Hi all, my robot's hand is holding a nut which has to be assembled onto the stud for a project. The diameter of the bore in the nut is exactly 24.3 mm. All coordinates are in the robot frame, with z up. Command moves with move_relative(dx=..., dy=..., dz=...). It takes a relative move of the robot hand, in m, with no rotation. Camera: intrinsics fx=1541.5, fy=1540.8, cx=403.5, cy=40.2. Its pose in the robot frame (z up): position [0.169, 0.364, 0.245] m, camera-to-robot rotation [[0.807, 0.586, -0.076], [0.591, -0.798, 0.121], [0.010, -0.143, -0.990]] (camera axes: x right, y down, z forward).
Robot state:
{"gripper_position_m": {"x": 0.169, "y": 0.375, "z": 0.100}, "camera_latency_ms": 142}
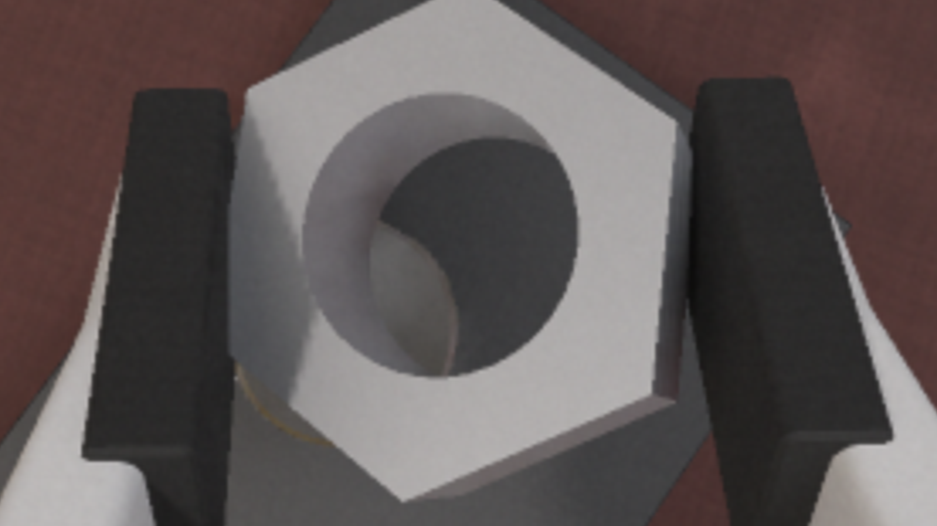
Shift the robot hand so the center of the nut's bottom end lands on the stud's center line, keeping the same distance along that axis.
move_relative(dx=-0.007, dy=-0.014, dz=0.000)

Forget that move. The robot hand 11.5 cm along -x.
move_relative(dx=-0.115, dy=0.000, dz=0.000)

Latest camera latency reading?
142 ms
